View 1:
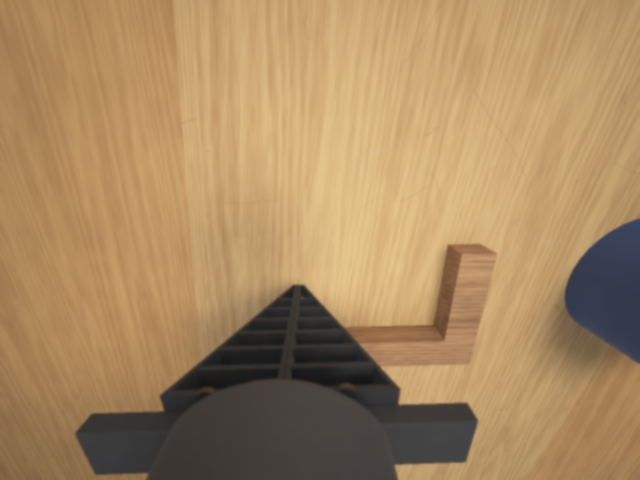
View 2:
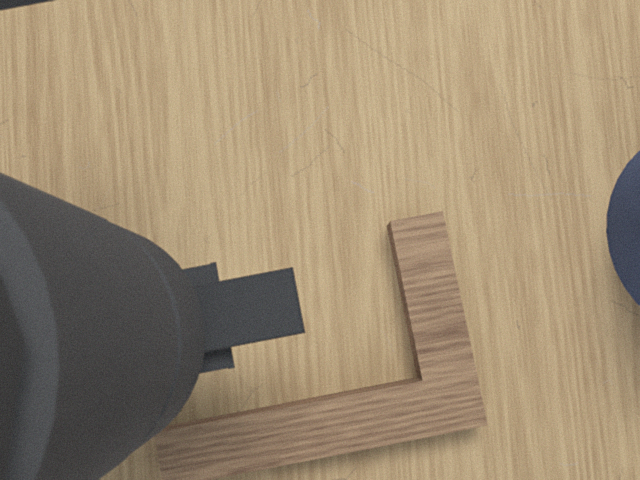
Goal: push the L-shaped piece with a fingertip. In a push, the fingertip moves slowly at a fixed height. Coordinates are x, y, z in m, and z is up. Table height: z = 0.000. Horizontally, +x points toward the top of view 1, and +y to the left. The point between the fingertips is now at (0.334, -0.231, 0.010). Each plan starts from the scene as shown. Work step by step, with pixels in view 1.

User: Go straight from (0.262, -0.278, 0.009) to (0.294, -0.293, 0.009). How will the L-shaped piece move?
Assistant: Center of mass: (404, 329)
Path: (369, 379) to (396, 343)
The line of the push goes through the center of mass.
That leaves almost no lever to turn it.
Answer: It slides along with almost no turn.

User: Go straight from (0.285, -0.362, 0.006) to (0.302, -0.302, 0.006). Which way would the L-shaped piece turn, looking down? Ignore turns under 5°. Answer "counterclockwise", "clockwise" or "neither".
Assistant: Center of mass: (404, 329)
Path: (496, 348) to (410, 329)
The line of the push goes through the center of mass.
That leaves almost no lever to turn it.
Answer: neither

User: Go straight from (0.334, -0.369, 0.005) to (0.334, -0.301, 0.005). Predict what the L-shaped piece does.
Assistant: Center of mass: (404, 329)
Path: (524, 283) to (413, 285)
Looking along the push, its line passes 0.030 m right of the center of mass.
Pushing on the right turns it counterclockwise.
Answer: It slides, and turns counterclockwise by about 20° (seen from above).

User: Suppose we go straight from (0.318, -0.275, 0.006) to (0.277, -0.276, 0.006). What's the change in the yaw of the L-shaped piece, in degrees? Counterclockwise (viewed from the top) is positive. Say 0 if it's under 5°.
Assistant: Center of mass: (404, 329)
Path: (370, 309) to (367, 360)
Looking along the push, its line passes 0.022 m right of the center of mass.
Pushing on the right turns it counterclockwise.
Answer: 20

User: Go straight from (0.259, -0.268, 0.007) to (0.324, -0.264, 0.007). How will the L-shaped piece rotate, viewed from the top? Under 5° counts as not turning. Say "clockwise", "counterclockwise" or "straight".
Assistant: Center of mass: (404, 329)
Path: (354, 382) to (353, 301)
Looking along the push, its line passes 0.032 m left of the center of mass.
Pushing on the left turns it clockwise.
Answer: clockwise
